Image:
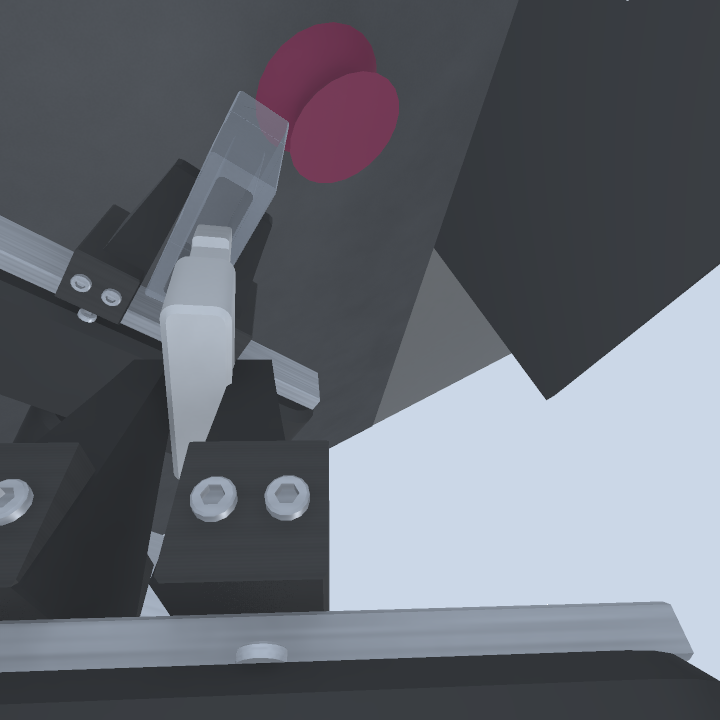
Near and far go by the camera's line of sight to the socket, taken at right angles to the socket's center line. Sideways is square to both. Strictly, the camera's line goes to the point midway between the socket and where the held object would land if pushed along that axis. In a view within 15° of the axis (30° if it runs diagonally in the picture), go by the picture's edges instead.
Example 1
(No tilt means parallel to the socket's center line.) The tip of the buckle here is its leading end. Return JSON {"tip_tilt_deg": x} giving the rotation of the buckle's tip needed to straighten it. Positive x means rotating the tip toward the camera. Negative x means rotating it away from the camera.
{"tip_tilt_deg": 10}
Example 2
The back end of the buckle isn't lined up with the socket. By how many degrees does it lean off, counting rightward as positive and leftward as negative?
+4°
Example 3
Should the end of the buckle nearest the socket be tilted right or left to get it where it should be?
right
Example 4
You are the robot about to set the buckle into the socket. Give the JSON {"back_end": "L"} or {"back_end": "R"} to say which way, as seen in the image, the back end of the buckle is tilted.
{"back_end": "R"}
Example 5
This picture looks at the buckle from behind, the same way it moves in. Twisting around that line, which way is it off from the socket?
Counterclockwise.
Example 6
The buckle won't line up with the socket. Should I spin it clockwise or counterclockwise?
Spin it 25° clockwise.
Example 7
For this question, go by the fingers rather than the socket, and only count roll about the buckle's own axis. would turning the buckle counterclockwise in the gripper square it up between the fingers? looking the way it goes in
yes
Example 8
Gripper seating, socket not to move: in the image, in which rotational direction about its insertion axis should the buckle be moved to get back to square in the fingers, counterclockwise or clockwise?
Counterclockwise
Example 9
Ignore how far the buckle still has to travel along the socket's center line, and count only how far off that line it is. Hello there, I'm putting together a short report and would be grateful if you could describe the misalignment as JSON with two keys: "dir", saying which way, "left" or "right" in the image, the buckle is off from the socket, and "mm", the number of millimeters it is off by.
{"dir": "right", "mm": 5.3}
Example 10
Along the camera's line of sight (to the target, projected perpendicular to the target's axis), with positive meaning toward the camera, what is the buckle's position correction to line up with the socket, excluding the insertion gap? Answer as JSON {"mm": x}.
{"mm": 8.0}
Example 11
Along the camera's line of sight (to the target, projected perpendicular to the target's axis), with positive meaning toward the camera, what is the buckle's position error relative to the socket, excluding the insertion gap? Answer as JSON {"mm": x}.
{"mm": -8.0}
